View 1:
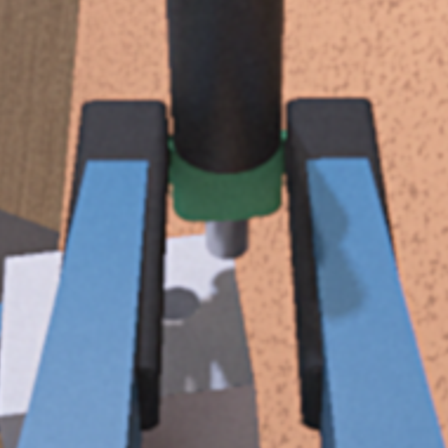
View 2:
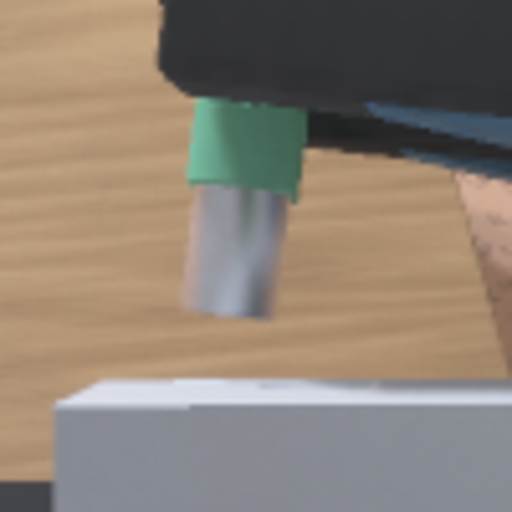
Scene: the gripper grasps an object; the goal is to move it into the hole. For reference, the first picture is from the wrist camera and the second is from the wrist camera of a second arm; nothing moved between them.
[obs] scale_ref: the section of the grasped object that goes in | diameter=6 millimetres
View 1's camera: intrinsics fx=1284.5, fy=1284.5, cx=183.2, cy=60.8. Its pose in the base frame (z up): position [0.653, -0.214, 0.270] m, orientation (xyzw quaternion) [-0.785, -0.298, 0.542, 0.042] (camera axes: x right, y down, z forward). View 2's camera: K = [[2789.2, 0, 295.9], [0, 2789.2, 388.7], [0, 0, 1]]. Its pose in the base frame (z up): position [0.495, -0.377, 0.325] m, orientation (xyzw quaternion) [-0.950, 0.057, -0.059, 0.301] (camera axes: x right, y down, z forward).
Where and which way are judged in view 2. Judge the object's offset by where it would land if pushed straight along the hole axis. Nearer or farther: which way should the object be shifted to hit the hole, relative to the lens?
Nearer
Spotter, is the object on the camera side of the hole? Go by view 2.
No
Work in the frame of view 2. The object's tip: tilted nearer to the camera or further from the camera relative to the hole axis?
Nearer
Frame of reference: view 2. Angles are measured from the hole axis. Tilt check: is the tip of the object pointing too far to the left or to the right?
left
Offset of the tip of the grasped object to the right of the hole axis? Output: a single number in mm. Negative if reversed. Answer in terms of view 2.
-5.4
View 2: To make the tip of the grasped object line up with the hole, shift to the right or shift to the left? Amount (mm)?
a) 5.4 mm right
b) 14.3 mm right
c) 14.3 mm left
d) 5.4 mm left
a
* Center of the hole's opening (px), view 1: (175, 303)
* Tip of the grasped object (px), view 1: (228, 244)
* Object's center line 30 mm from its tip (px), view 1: (225, 65)
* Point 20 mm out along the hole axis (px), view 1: (160, 177)
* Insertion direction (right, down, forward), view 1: [0.09, 0.86, 0.51]
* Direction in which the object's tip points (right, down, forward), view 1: [0.03, 0.79, 0.61]
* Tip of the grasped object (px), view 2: (227, 316)
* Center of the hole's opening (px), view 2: (315, 385)
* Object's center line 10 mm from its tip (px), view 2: (247, 157)
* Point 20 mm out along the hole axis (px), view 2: (314, 48)
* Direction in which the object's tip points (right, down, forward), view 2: [-0.13, 0.99, 0.00]
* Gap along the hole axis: 4.0 mm
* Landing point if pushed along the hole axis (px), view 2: (227, 380)
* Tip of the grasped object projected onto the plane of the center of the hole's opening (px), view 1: (230, 268)
